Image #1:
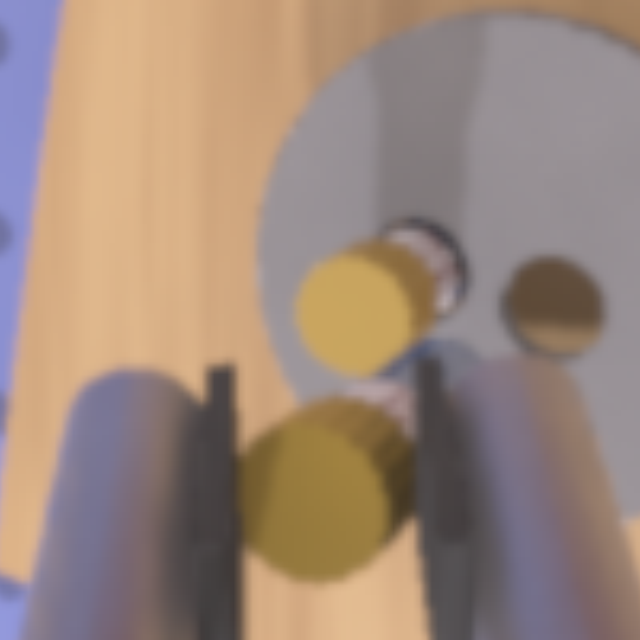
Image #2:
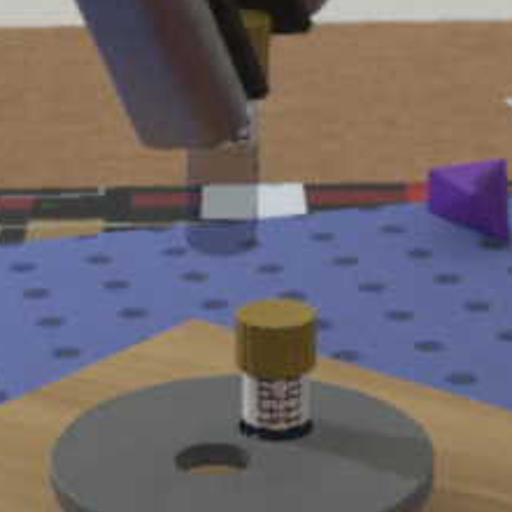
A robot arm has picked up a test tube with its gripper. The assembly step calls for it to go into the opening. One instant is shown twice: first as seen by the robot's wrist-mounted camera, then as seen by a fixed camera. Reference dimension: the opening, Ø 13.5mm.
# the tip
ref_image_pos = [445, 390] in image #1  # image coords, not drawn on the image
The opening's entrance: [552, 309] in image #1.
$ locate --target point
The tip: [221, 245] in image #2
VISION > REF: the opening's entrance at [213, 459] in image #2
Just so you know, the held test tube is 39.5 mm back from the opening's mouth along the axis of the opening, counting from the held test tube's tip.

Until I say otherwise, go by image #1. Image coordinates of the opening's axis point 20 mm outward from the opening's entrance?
[503, 356]
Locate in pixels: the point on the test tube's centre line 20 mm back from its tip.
[380, 444]
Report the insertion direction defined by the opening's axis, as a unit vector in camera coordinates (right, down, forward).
[0.33, -0.09, 0.94]
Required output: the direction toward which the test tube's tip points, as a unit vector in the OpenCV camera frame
[0.30, -0.04, 0.95]
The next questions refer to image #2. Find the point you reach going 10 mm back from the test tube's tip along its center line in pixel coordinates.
[222, 188]
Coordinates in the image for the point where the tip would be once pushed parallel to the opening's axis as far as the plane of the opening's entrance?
[224, 461]
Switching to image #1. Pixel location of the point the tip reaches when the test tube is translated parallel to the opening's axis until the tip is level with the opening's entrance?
[551, 292]
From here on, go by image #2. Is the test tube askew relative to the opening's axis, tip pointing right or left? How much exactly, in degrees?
2° left
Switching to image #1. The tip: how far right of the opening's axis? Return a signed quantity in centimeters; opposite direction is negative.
0.0
